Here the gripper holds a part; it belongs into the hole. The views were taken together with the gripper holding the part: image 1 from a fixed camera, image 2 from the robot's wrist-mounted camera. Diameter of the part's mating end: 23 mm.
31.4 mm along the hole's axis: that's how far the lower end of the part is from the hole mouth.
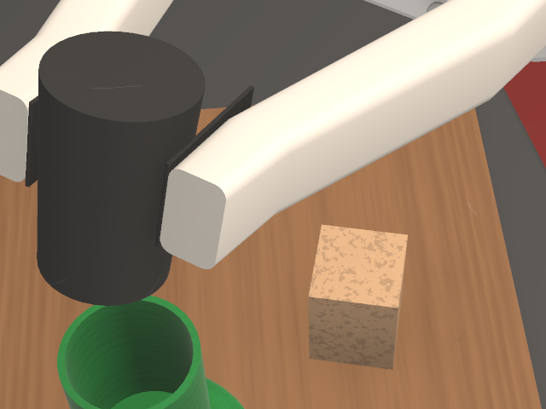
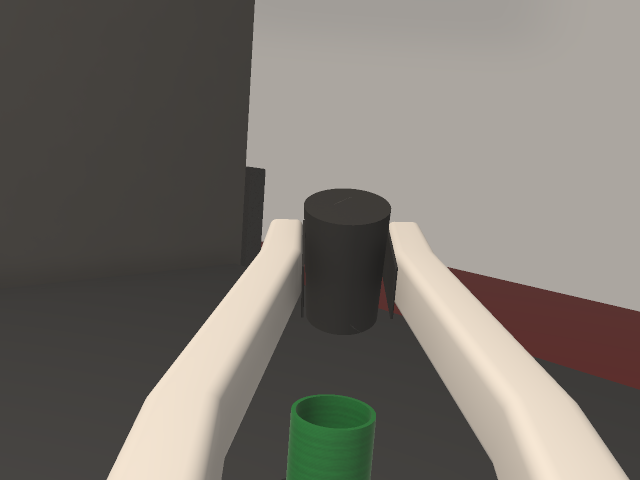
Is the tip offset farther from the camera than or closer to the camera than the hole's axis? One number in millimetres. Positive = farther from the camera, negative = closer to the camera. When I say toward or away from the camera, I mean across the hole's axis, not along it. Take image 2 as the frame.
0.3
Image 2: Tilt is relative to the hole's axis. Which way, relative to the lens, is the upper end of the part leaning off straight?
Toward the lens
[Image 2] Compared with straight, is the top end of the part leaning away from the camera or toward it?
Toward
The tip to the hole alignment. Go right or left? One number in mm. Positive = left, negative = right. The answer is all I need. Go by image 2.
0.0
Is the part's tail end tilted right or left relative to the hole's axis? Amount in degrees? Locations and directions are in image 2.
left, 1°
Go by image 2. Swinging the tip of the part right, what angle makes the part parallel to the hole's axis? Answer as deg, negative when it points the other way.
-1
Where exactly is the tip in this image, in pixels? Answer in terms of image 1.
[104, 260]
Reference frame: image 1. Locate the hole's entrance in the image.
[129, 354]
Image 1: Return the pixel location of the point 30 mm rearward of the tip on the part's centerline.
[119, 109]
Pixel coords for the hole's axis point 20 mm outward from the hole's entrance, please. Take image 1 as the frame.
[114, 296]
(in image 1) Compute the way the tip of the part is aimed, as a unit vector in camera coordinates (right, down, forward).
[-0.16, 0.78, 0.61]
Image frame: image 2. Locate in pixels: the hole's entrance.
[333, 411]
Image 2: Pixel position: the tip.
[341, 313]
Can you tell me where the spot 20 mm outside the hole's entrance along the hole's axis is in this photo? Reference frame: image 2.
[338, 349]
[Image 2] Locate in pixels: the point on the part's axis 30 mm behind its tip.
[346, 225]
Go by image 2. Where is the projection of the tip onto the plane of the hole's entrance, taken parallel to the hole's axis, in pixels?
[333, 410]
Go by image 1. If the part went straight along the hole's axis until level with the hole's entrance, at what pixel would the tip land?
[128, 355]
